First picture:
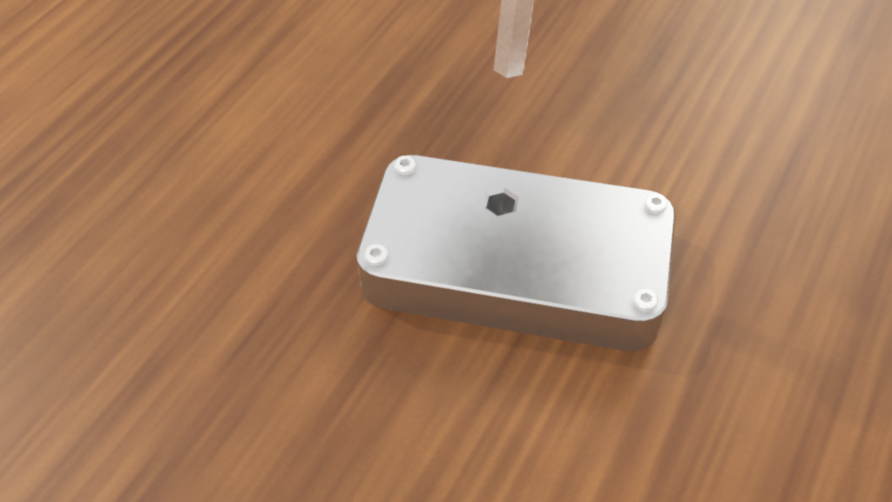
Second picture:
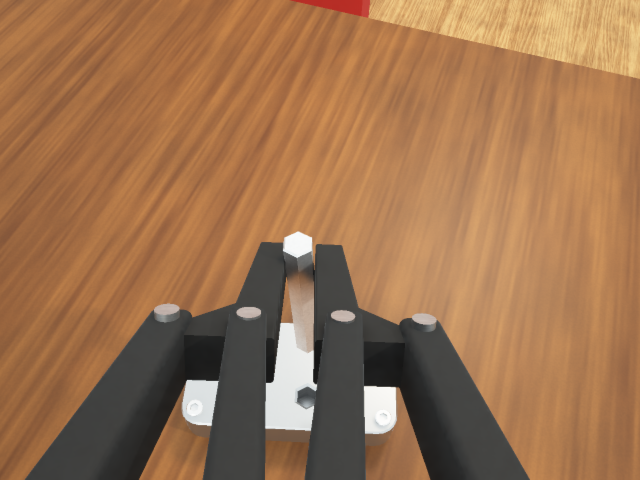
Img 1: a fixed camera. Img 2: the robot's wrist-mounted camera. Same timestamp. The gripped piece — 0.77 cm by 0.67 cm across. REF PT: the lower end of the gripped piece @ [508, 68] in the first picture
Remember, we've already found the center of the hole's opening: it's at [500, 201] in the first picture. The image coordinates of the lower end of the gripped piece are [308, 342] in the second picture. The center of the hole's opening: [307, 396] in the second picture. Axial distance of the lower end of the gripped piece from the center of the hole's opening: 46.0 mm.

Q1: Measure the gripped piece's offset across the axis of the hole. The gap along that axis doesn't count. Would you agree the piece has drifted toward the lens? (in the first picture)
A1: No
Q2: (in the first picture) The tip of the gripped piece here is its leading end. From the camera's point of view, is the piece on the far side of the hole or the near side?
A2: The far side
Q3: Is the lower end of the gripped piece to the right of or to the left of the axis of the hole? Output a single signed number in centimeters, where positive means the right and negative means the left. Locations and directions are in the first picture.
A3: 0.0
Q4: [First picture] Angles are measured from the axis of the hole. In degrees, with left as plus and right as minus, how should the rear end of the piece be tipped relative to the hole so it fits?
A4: +3°
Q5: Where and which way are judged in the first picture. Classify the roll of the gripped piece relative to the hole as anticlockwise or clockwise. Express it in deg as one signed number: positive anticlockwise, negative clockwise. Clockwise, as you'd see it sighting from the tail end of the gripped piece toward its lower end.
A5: 1
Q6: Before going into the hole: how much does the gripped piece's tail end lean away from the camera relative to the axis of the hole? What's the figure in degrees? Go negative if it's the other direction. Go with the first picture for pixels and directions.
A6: -1
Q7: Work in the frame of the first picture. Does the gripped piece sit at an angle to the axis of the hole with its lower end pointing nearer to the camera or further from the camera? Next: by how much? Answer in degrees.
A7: further, 1 degree
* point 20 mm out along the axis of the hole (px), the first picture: [503, 149]
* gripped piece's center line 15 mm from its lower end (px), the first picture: [515, 16]
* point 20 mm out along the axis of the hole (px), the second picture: [307, 374]
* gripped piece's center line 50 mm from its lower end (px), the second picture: [298, 248]
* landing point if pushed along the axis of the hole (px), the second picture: [307, 397]
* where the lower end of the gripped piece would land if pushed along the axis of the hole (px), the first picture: [501, 199]
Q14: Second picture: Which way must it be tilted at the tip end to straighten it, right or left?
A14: left
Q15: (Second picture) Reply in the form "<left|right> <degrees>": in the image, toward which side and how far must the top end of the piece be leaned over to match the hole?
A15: right 3
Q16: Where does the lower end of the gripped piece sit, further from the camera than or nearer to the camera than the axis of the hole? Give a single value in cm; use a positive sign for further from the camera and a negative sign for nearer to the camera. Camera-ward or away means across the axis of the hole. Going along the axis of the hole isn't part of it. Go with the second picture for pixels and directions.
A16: -0.1
